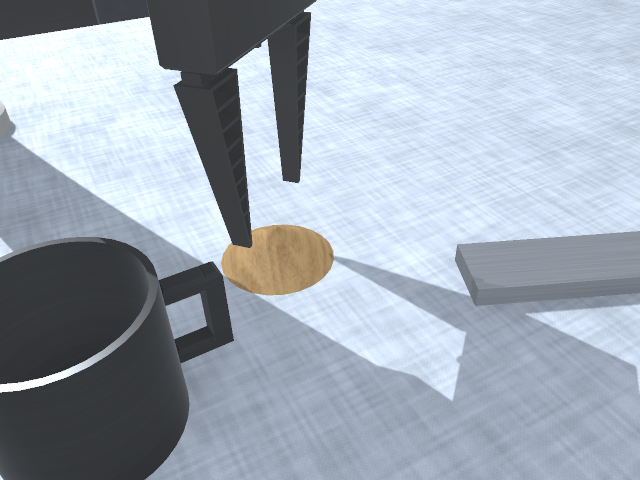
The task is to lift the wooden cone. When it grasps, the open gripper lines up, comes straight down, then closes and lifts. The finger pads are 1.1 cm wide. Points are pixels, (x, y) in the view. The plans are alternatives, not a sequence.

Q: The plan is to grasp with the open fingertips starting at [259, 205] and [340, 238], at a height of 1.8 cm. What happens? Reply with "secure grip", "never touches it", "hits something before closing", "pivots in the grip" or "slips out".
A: never touches it

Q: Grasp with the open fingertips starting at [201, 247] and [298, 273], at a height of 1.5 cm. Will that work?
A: No.
